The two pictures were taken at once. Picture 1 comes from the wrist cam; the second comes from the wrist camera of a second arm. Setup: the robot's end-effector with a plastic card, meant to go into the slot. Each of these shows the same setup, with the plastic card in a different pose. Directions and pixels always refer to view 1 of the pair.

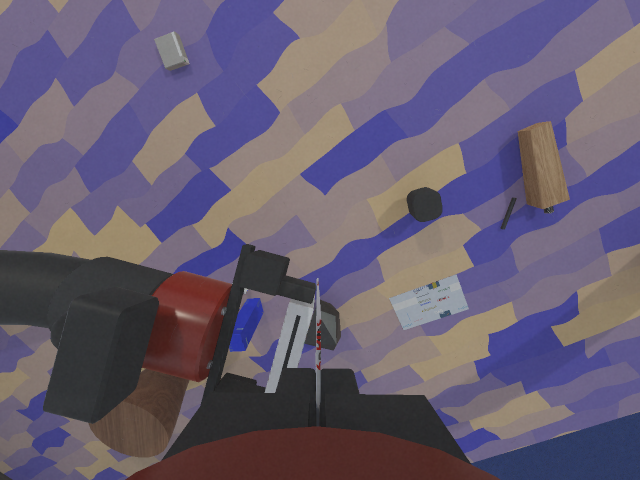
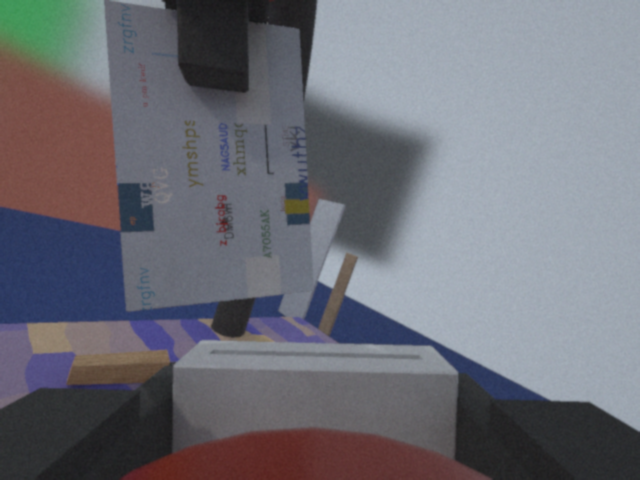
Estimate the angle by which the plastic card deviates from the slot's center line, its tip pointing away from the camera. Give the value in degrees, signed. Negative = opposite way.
+5

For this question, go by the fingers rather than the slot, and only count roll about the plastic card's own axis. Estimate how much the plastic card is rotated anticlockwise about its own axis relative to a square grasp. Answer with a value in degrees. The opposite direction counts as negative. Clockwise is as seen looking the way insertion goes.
0

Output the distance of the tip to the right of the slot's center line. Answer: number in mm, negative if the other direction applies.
+13.6

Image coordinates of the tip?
[316, 328]

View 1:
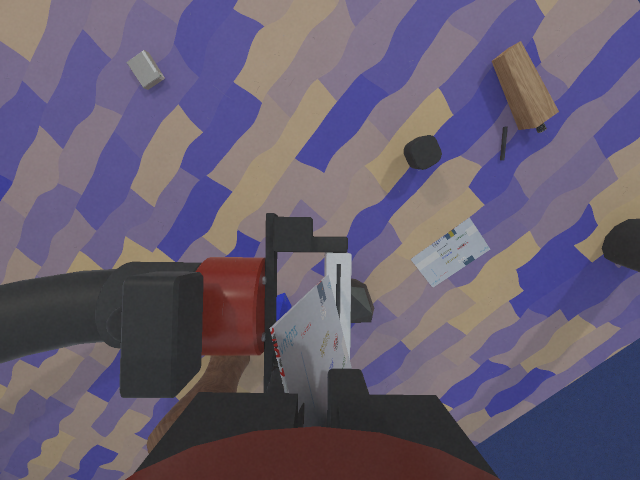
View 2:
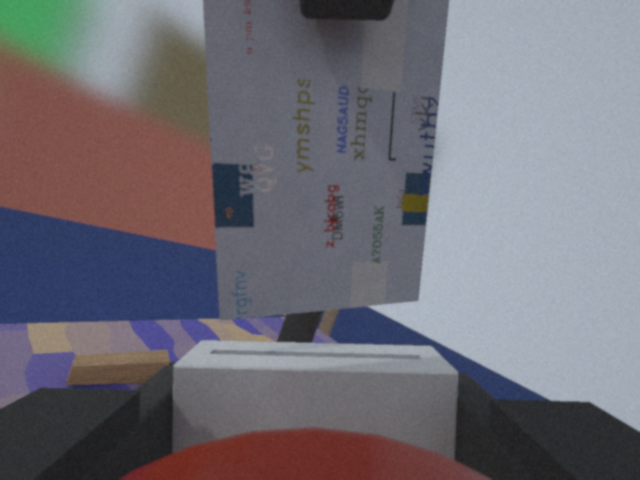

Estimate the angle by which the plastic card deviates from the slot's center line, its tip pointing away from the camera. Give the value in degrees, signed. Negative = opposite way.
+3

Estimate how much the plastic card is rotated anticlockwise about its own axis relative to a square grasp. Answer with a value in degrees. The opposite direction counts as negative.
+15

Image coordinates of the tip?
[339, 323]

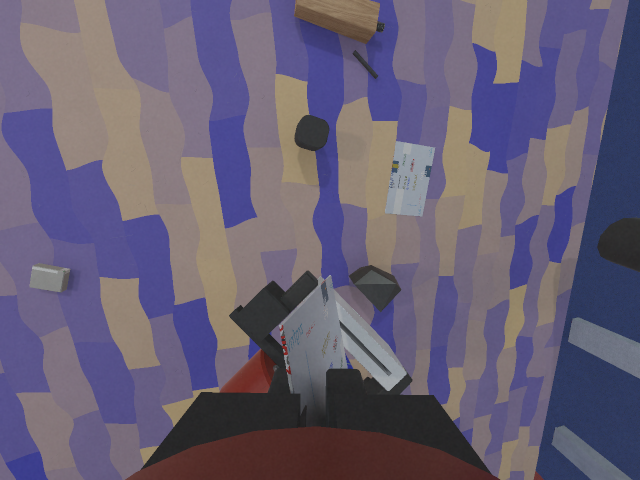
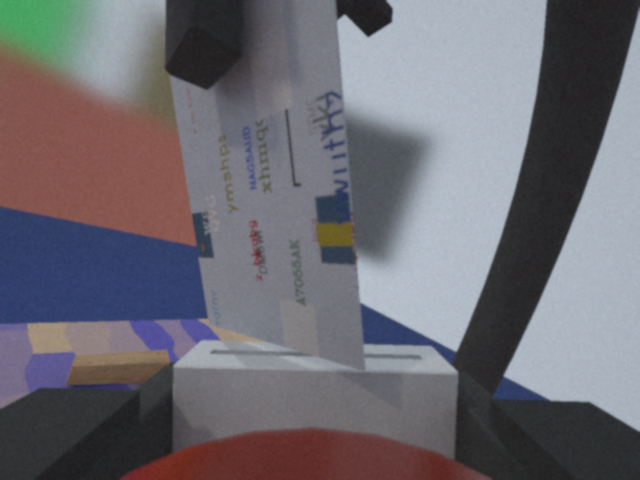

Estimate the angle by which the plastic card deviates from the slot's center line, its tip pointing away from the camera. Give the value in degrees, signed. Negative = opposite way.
+3

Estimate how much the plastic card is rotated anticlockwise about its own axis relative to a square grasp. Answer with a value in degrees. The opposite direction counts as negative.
+11

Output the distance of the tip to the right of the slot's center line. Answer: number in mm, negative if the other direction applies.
-5.9

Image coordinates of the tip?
[339, 324]

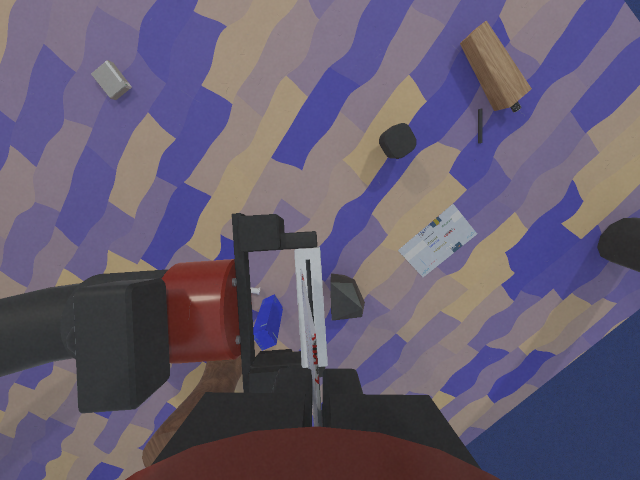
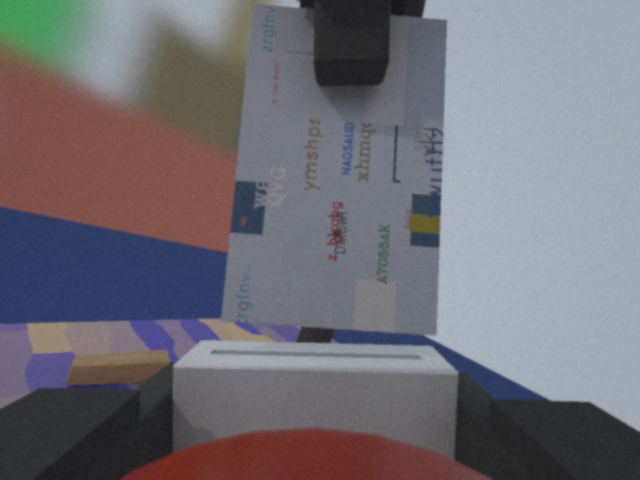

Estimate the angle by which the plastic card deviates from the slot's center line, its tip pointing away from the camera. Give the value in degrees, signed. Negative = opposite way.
-1

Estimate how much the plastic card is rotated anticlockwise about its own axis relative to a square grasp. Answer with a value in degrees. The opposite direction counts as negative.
+5

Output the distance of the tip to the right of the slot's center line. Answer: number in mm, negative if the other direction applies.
-2.4

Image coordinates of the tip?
[304, 318]
